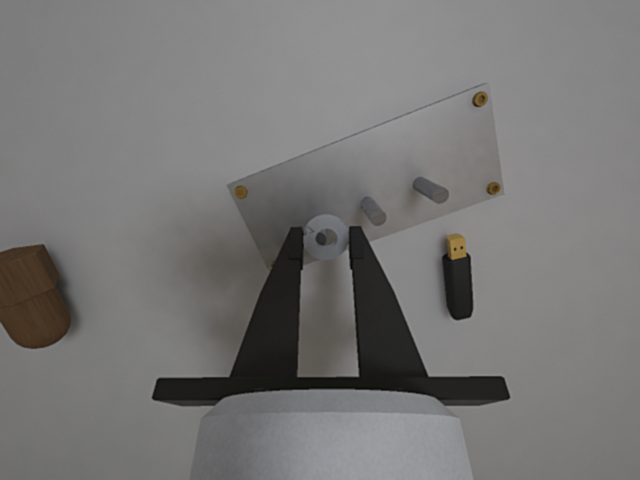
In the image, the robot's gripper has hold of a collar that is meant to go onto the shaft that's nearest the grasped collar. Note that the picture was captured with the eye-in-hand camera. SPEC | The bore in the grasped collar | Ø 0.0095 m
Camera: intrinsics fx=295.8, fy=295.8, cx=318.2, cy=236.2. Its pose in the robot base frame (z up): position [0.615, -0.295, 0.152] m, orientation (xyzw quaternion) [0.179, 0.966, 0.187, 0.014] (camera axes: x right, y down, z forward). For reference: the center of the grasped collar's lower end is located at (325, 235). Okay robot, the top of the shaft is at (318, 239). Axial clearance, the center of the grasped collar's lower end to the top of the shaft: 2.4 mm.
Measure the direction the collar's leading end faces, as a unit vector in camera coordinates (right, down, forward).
[-0.10, -0.36, 0.93]
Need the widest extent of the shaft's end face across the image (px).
16 px
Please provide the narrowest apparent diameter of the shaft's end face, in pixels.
15 px
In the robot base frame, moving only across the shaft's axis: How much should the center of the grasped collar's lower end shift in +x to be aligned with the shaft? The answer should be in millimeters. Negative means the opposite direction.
3.7
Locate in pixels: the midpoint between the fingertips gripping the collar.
(325, 233)
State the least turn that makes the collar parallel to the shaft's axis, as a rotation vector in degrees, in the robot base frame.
[1, 3, 0]
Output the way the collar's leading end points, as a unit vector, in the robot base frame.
[0.05, -0.02, -1.00]
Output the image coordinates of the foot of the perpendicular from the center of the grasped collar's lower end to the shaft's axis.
(318, 241)
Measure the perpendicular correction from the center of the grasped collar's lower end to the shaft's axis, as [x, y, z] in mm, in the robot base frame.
[3.7, 1.6, 0.0]
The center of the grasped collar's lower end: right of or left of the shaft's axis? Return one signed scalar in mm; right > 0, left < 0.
3.3
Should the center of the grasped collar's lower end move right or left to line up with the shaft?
left
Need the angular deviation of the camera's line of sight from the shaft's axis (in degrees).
22 degrees
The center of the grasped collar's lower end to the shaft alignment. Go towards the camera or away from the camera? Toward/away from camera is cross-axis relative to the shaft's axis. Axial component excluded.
away
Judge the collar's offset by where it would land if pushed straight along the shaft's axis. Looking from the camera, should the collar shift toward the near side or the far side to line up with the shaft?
Far side
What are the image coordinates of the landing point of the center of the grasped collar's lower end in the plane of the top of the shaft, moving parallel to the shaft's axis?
(325, 233)
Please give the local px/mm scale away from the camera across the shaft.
2.1
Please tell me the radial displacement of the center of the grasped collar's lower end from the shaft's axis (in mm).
4.1 mm
